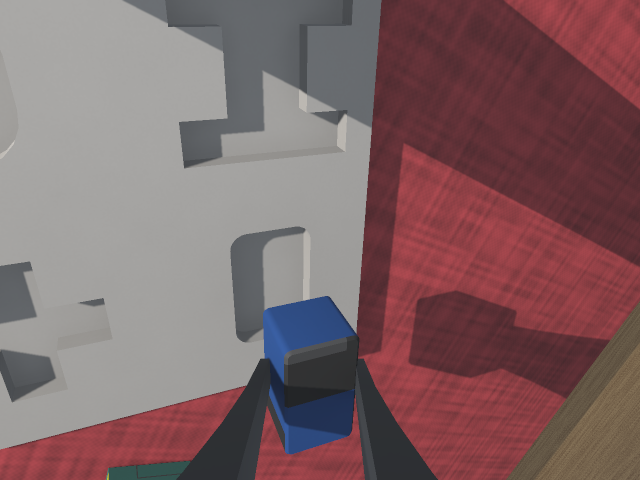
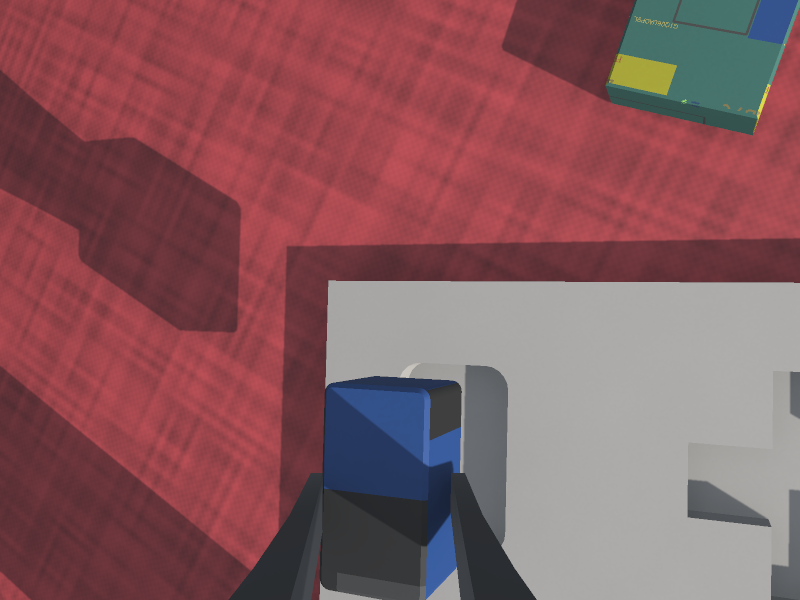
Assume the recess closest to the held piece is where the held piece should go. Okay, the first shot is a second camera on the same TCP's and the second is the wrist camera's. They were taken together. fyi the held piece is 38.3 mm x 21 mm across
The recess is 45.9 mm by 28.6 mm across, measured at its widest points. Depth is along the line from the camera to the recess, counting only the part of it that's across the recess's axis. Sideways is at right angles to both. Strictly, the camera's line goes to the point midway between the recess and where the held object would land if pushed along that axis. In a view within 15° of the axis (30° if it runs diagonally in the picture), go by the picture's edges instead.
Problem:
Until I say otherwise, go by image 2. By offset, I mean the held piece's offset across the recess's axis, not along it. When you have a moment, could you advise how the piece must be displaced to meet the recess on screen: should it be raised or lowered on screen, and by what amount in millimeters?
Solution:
Lowered, 1.2 mm

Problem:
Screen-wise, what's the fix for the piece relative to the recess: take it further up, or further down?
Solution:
Take it further down on the screen.

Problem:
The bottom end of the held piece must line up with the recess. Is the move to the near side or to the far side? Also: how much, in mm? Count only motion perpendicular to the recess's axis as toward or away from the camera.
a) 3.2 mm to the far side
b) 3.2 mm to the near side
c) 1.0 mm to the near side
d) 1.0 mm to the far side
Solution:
a

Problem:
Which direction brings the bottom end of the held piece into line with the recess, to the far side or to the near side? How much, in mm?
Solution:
far side, 3.2 mm

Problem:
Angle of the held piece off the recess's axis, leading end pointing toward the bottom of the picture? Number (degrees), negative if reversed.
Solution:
0

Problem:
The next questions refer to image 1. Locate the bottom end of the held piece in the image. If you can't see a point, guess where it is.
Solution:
(296, 351)

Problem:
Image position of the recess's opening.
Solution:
(272, 287)

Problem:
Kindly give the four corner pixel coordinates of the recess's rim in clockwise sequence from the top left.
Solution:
(229, 236), (310, 224), (308, 329), (236, 345)

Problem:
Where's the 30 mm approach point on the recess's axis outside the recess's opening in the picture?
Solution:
(300, 337)

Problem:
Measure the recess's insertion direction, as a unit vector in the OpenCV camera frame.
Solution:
[-0.37, -0.45, 0.81]

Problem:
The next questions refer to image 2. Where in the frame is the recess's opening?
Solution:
(450, 456)

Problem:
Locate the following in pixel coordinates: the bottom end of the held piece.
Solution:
(412, 470)

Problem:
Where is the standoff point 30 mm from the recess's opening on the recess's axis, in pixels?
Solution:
(406, 480)

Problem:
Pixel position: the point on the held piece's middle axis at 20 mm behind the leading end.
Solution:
(373, 491)

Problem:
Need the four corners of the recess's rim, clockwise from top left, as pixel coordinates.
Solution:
(399, 361), (508, 367), (504, 557), (394, 541)

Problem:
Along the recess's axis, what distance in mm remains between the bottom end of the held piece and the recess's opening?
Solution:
32.5 mm

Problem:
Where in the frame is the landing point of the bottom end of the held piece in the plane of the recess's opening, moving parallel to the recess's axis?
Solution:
(458, 446)

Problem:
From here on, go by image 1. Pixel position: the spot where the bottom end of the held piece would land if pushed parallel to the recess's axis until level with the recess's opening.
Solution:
(267, 294)
